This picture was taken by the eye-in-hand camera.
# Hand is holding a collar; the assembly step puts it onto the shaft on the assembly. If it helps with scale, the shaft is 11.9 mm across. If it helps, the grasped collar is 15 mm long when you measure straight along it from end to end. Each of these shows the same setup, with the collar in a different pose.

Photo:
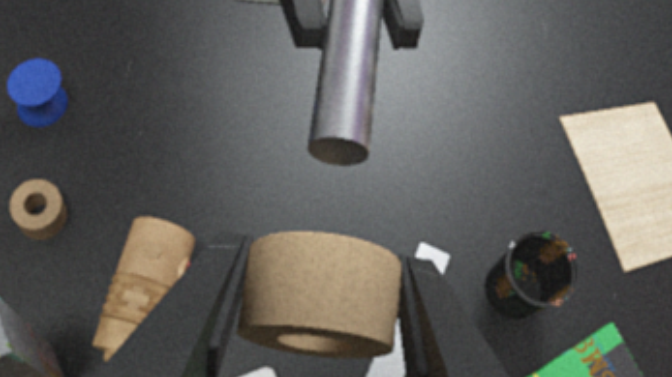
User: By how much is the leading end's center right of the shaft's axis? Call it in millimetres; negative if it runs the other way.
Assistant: 0.0
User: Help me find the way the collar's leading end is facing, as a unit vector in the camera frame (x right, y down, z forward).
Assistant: [0.11, -0.88, 0.46]

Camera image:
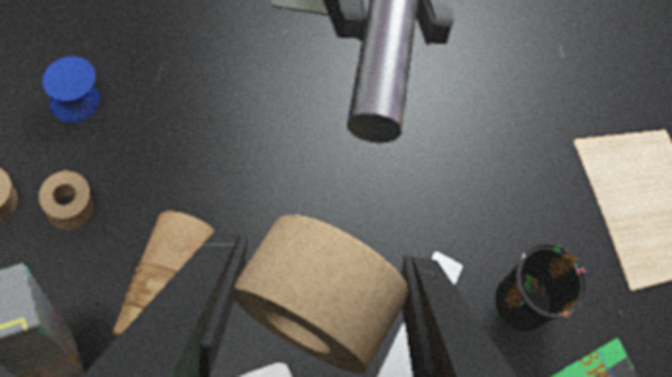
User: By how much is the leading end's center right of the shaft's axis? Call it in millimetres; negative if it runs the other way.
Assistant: -2.2
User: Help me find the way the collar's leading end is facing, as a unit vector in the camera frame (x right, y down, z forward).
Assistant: [0.49, -0.75, 0.44]

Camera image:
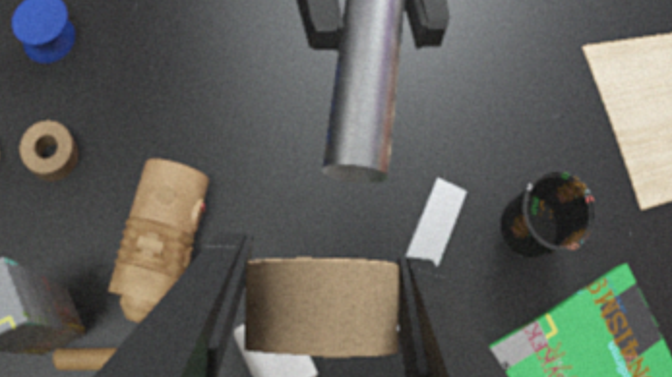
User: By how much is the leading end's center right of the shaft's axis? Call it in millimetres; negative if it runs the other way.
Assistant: -3.8
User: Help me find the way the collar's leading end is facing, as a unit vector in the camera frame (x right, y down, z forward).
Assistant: [0.01, -0.97, 0.25]
